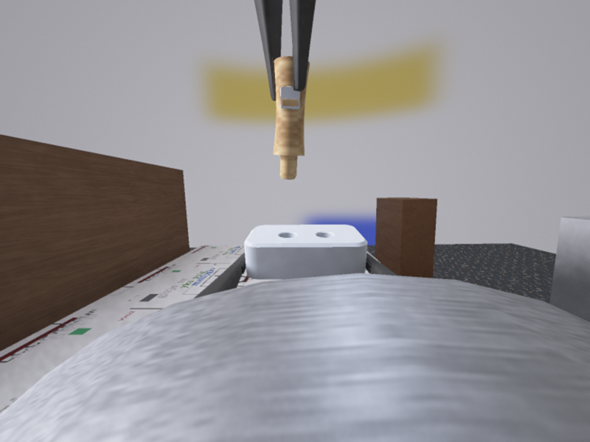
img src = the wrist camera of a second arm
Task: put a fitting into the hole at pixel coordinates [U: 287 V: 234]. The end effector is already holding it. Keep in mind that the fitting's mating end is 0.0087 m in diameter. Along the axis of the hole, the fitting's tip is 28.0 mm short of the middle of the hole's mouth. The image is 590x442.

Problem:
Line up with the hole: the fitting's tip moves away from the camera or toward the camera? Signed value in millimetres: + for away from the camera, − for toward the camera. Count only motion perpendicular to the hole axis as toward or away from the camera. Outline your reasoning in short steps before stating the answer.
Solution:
Leading end at (288, 178), hole at (287, 234)
Gap along the axis ≈ 28.0 mm
Pushed straight in, it lands at (289, 229)
Its miss has a component of 5.2 px away from the camera
Scale that way ≈ 0.58 px/mm
Offset = 5.2 / 0.58 = 9.0 mm
So: -9.0
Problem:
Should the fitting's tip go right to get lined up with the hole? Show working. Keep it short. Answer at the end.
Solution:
Leading end at (288, 178), hole at (287, 234)
Gap along the axis ≈ 28.0 mm
Pushed straight in, it lands at (289, 229)
Its miss has a component of 1.7 px right
Scale that way ≈ 1.86 px/mm
Offset = 1.7 / 1.86 = 0.9 mm
So: No
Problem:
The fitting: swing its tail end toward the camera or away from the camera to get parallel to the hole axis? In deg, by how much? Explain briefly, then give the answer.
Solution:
Leading end at (288, 178)
50 mm back along its center line: (291, 65)
If it were straight, that would be at (286, 69)
The difference has a component of 4.0 px toward the camera
At about 0.95 px/mm, that's 4.0 / 0.95 = 4.2 mm
Its tail end leans asin(4.2 / 50) = 5° that way, so its leading end points away from the camera
So: Away, 5 degrees
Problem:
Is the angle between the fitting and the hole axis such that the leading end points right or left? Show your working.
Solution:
Leading end at (288, 178)
50 mm back along its center line: (291, 65)
If it were straight, that would be at (286, 69)
The difference has a component of 5.5 px right
At about 2.2 px/mm, that's 5.5 / 2.2 = 2.5 mm
Its tail end leans asin(2.5 / 50) = 3° that way, so its leading end points left
So: Left
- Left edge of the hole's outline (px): (278, 234)
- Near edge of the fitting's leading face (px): (288, 179)
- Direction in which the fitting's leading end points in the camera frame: [-0.04, 0.94, 0.33]
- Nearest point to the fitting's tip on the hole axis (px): (286, 179)
